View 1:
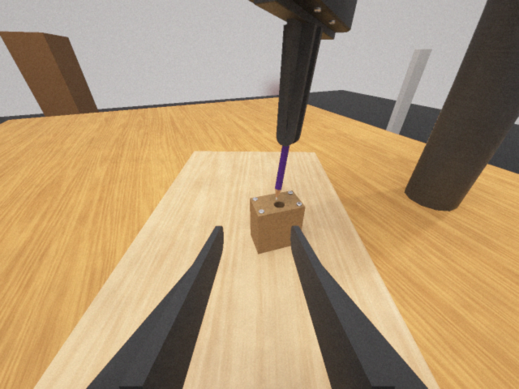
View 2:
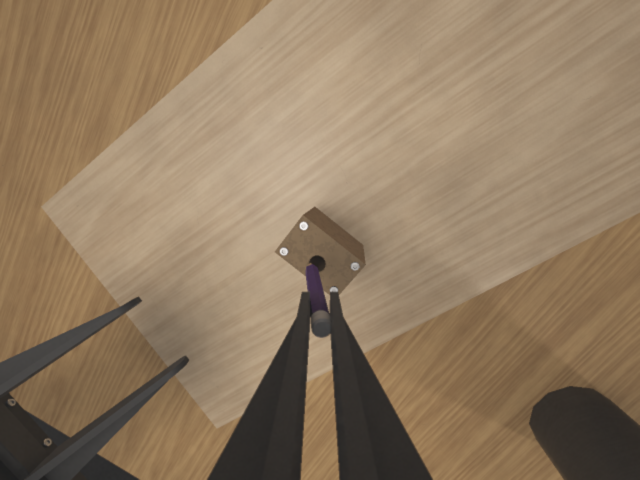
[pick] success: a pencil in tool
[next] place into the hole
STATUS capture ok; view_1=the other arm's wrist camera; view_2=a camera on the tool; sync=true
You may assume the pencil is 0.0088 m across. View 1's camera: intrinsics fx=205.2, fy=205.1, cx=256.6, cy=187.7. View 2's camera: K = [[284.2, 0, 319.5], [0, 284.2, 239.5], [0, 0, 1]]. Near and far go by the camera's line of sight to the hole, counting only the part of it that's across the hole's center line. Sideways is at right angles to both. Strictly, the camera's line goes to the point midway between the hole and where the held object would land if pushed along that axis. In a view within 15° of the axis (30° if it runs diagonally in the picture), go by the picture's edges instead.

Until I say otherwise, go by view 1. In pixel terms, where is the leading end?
(276, 199)
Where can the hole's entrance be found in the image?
(279, 204)
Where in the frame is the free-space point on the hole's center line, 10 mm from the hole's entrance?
(279, 197)
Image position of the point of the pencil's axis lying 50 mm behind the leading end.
(283, 158)
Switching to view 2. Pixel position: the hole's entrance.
(317, 264)
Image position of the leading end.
(310, 263)
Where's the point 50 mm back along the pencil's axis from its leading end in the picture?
(315, 291)
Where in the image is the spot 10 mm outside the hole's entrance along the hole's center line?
(315, 268)
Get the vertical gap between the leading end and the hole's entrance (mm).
8 mm
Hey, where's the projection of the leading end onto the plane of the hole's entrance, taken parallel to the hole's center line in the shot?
(311, 260)
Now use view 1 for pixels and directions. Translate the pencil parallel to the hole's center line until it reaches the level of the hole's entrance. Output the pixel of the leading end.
(275, 205)
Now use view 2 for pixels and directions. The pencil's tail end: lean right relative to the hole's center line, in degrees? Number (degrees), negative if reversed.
+11
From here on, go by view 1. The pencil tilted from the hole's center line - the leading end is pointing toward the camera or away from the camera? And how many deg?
toward, 10°
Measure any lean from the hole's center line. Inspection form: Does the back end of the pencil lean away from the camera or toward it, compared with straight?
The back end leans 10° away from the camera.
